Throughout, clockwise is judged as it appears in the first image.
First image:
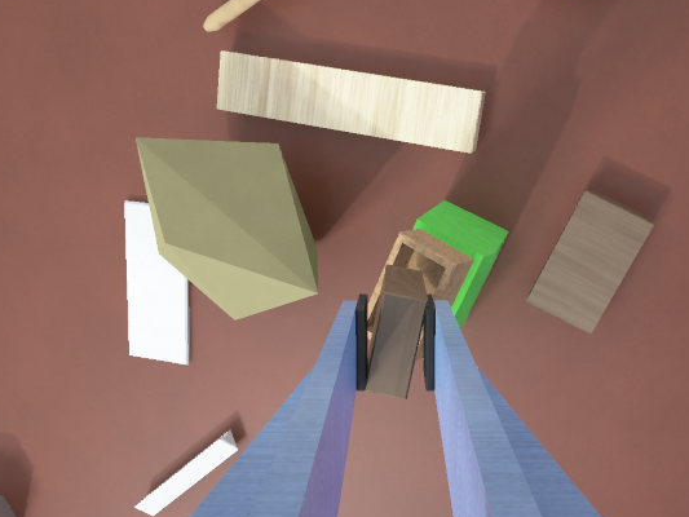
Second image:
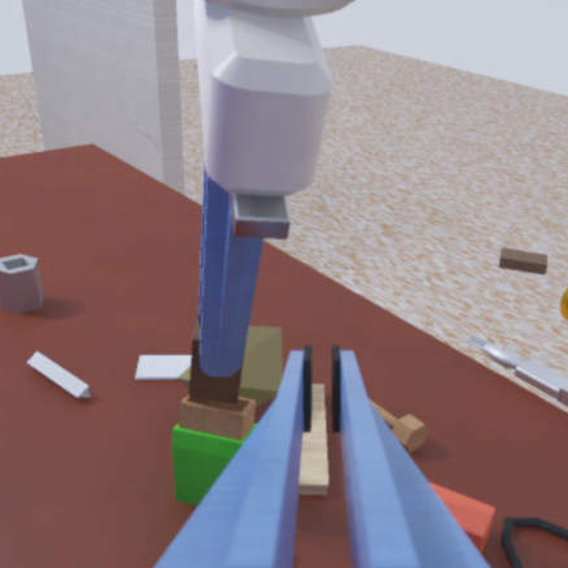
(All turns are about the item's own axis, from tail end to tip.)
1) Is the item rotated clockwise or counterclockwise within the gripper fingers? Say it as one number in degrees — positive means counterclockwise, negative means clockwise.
-12

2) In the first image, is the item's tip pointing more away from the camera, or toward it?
away
